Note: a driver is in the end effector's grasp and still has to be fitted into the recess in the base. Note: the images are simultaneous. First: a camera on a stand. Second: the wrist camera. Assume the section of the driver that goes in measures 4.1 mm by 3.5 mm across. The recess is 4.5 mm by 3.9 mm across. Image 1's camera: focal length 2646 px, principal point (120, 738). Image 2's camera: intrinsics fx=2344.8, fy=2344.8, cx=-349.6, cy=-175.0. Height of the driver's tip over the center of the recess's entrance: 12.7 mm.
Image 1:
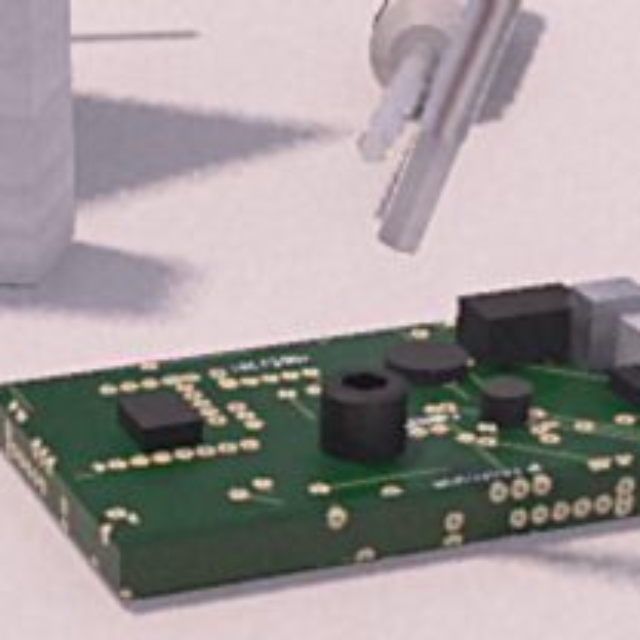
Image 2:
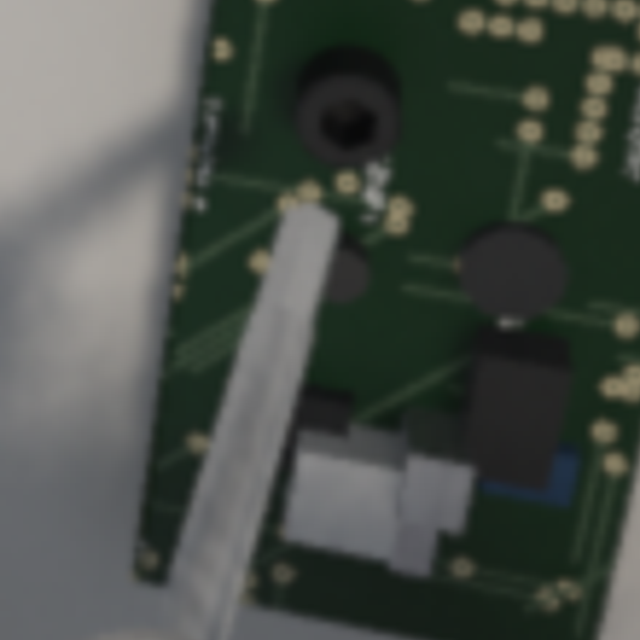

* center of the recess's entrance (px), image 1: (364, 381)
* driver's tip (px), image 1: (396, 243)
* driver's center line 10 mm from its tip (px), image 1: (442, 131)
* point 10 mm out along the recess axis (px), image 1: (368, 269)
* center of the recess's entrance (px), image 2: (348, 124)
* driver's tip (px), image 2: (312, 222)
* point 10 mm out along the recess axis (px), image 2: (347, 189)
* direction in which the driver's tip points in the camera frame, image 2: [0.41, -0.57, 0.71]
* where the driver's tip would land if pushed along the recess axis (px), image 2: (316, 138)
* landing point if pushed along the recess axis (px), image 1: (390, 387)

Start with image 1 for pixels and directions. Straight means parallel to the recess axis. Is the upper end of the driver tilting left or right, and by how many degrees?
Right, 19.3 degrees

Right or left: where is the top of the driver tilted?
right

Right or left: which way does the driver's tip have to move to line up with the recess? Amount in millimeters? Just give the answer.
2.2 mm left

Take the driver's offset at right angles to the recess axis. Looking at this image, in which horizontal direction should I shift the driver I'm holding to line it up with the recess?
To the left.

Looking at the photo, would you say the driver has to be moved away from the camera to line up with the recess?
Yes

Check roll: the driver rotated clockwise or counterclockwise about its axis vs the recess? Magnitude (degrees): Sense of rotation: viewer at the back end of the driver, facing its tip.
2.7 degrees counterclockwise

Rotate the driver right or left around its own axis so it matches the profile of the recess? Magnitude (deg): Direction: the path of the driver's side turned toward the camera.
2.7 degrees left
